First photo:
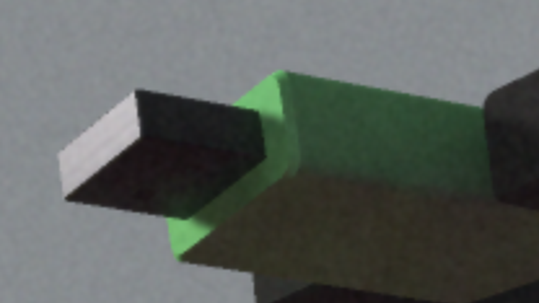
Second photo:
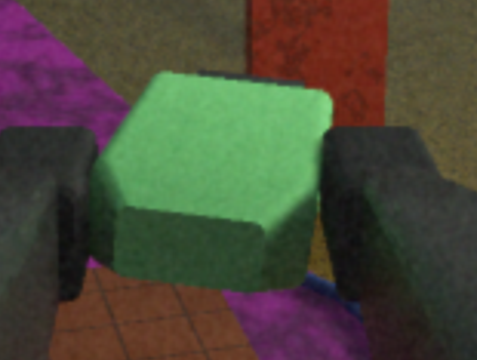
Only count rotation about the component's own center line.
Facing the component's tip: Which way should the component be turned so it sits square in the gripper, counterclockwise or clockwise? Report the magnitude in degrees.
clockwise, 4.9 degrees
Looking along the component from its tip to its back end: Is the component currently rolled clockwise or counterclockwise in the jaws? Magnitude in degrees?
counterclockwise, 4.9 degrees
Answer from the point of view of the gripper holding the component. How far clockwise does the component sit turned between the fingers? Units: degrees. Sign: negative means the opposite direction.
4.9
